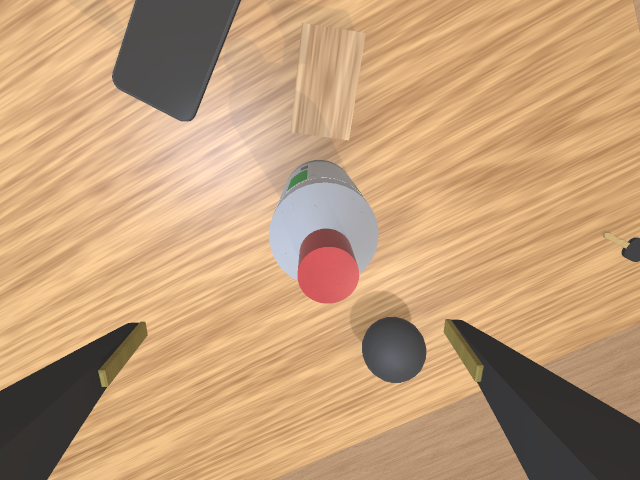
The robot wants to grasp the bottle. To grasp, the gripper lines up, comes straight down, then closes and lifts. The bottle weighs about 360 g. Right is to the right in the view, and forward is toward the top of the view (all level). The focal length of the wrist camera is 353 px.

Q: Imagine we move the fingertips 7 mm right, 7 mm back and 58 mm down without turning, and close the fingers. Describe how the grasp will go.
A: A finger catches its edge, and pushes it aside.
